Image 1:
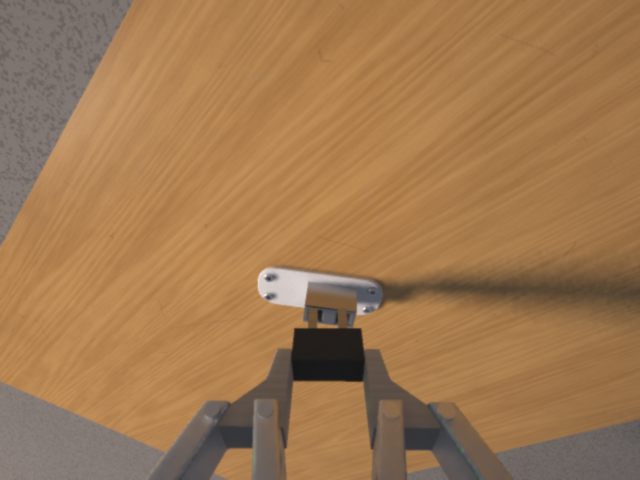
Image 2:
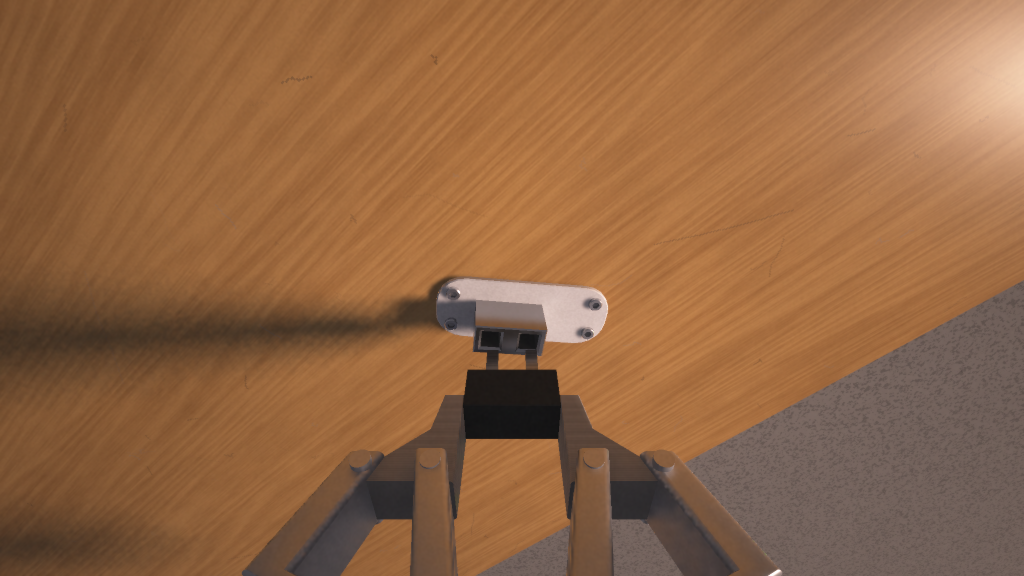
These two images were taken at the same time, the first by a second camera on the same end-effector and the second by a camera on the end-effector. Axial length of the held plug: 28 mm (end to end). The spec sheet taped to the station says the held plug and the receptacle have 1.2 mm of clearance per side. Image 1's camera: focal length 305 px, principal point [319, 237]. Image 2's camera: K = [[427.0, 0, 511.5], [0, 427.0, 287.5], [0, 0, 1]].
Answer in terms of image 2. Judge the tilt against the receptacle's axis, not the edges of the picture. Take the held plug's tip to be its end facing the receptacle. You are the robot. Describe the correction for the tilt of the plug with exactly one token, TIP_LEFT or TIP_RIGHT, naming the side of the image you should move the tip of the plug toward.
TIP_LEFT

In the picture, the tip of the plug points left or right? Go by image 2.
right

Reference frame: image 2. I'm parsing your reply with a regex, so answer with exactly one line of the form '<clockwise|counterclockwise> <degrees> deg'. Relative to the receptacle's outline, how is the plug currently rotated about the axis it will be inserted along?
counterclockwise 7 deg

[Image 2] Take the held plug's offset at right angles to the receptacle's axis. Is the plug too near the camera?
No

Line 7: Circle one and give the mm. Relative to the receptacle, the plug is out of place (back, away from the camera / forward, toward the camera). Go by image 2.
Back, away from the camera, 4.6 mm
